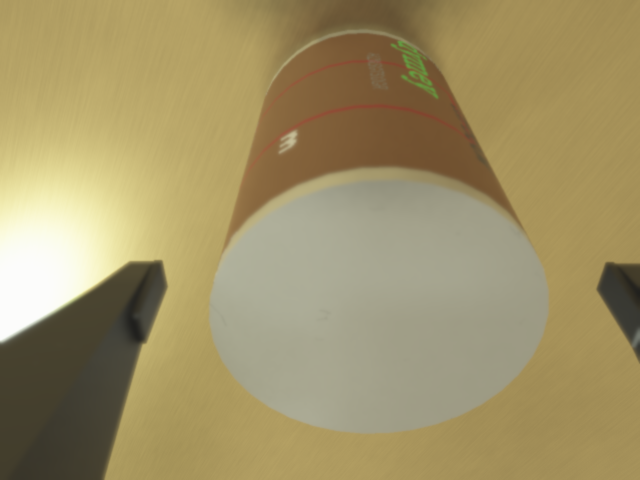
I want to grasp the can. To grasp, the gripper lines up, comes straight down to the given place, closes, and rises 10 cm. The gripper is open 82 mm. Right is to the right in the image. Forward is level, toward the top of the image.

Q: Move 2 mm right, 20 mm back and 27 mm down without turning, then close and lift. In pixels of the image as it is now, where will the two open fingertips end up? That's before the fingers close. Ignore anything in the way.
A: (211, 268) and (541, 270)

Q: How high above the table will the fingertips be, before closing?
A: 90 mm

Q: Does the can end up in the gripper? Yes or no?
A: Yes

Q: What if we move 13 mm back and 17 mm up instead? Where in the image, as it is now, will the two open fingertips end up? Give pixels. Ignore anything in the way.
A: (154, 391) and (617, 395)

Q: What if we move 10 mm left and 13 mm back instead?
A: (125, 322) and (530, 325)

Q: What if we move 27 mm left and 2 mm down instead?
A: (29, 266) and (455, 268)

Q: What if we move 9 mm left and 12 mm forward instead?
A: (106, 219) and (569, 221)

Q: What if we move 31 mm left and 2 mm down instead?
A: (11, 265) and (435, 267)
